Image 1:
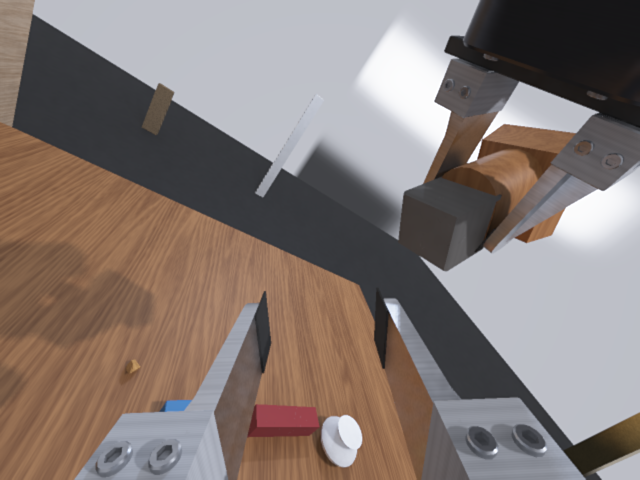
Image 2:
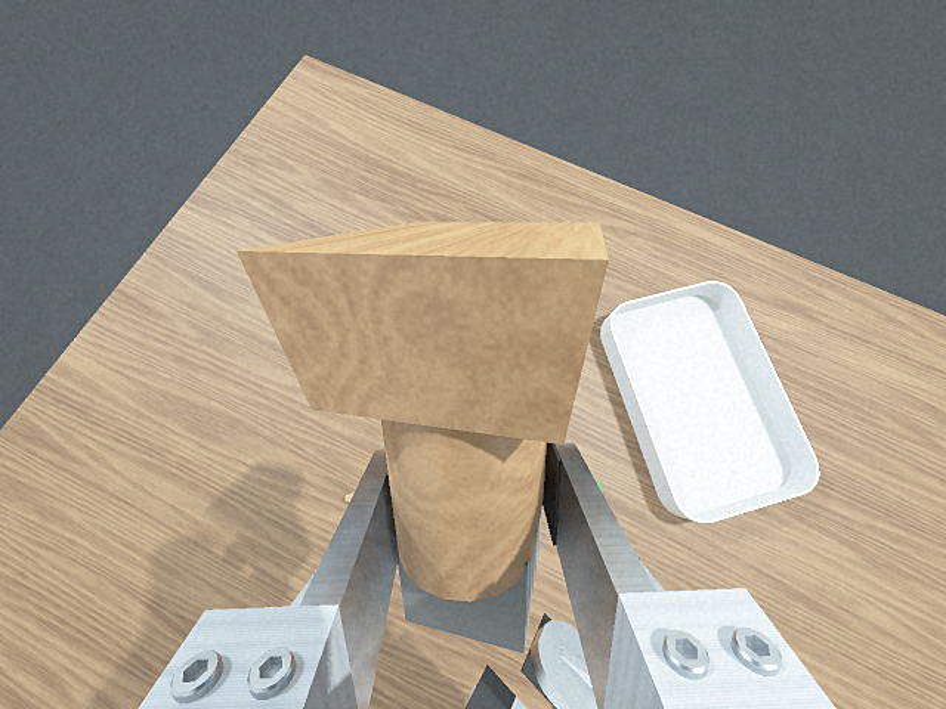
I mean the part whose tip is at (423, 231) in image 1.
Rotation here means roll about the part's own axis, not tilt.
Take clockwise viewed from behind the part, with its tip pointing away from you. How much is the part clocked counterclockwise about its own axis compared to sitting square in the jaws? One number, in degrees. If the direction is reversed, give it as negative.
-17
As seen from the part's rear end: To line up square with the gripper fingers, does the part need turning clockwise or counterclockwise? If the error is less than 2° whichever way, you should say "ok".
Counterclockwise
